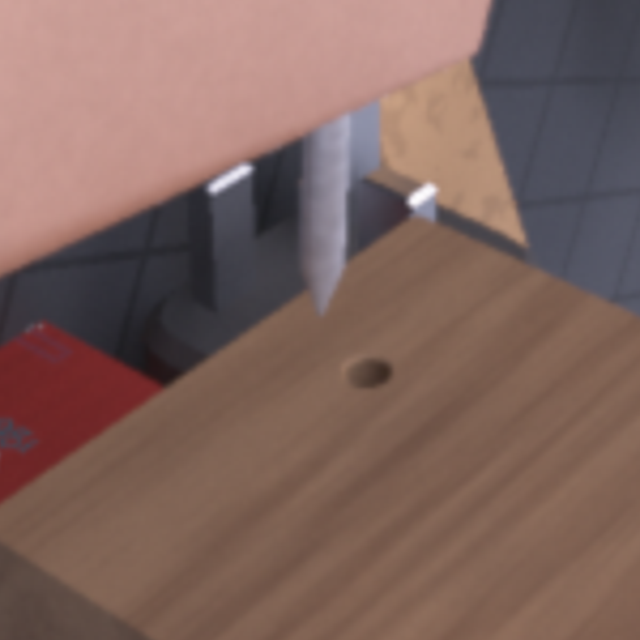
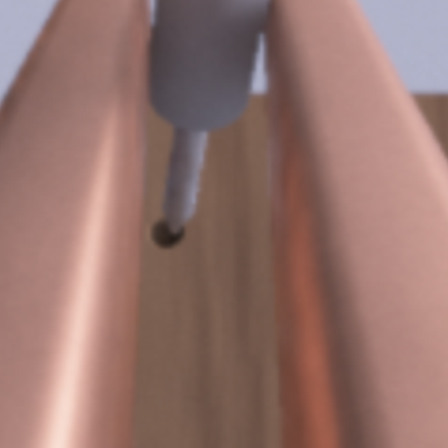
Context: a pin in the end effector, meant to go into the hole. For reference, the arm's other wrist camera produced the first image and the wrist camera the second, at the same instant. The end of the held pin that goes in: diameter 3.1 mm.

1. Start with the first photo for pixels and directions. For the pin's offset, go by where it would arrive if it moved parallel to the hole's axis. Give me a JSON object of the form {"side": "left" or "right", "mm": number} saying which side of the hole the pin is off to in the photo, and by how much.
{"side": "left", "mm": 3.4}
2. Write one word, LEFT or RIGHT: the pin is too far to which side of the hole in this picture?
LEFT
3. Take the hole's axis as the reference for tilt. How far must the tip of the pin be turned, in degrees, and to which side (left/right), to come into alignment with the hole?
3 degrees, right
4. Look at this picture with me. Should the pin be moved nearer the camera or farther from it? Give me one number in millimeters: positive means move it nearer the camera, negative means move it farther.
-5.3 mm
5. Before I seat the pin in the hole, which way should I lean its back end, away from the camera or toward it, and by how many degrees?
Away from the camera, by 5 degrees.
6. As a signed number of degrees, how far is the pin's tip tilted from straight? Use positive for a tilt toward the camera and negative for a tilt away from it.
-5°
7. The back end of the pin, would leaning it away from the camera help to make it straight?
Yes
